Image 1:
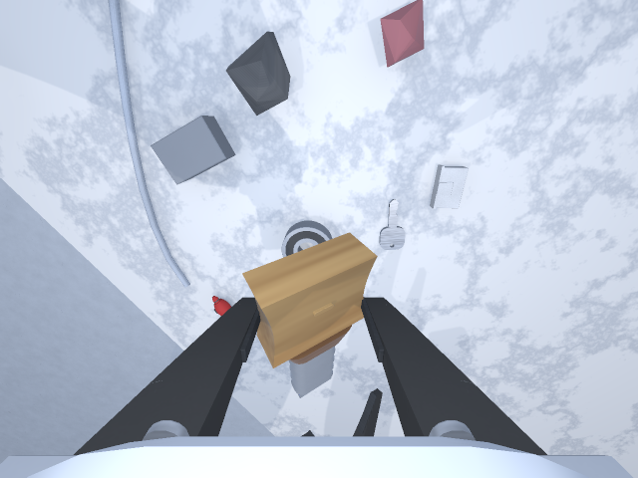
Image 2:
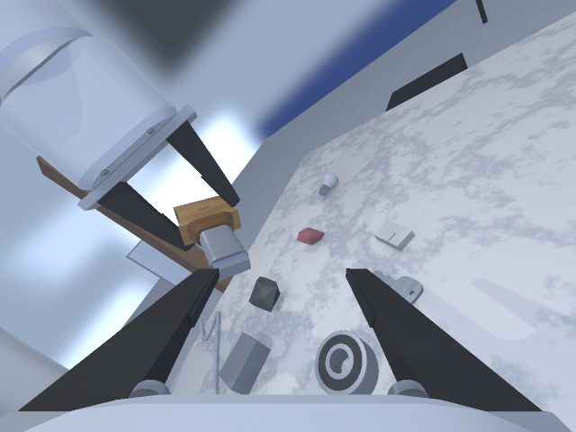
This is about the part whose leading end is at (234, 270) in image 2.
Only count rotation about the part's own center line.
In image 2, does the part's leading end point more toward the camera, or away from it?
toward
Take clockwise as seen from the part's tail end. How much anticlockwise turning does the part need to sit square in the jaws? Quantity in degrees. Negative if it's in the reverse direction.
-31.3
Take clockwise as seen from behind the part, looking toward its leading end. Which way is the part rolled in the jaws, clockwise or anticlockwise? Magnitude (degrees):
anticlockwise, 31.3°
